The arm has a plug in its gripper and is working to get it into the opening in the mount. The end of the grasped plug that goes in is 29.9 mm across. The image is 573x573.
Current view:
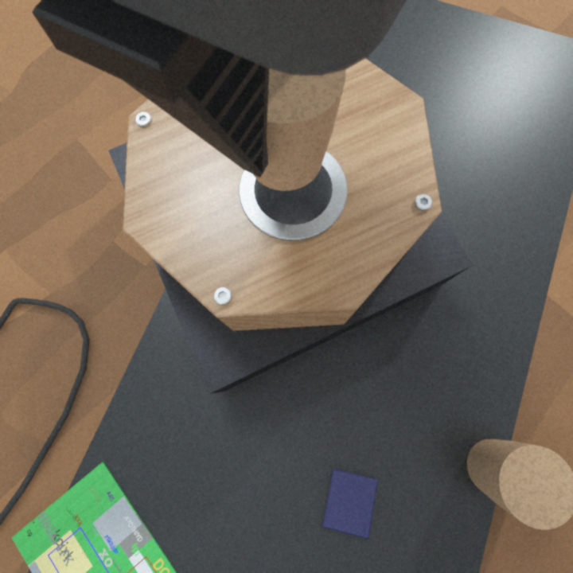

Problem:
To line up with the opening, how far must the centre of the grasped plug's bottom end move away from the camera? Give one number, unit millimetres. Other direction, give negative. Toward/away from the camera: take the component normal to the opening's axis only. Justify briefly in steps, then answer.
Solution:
Lower end at (284, 157), opening at (293, 188)
Gap along the axis ≈ 13.7 mm
Pushed straight in, it lands at (285, 177)
Its miss has a component of 10.7 px away from the camera
Scale that way ≈ 2.36 px/mm
Offset = 10.7 / 2.36 = 4.5 mm
Answer: -4.5
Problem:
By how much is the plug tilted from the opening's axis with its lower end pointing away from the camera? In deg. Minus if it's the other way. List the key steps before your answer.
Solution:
Lower end at (284, 157)
30 mm back along its center line: (284, 91)
If it were straight, that would be at (282, 95)
The difference has a component of 3.7 px away from the camera
At about 3.1 px/mm, that's 3.7 / 3.1 = 1.2 mm
Its upper end leans asin(1.2 / 30) = 2° that way, so its lower end points toward the camera
Answer: -2
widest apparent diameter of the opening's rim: 79 px
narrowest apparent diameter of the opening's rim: 71 px
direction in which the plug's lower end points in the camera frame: [0.00, 0.28, 0.96]
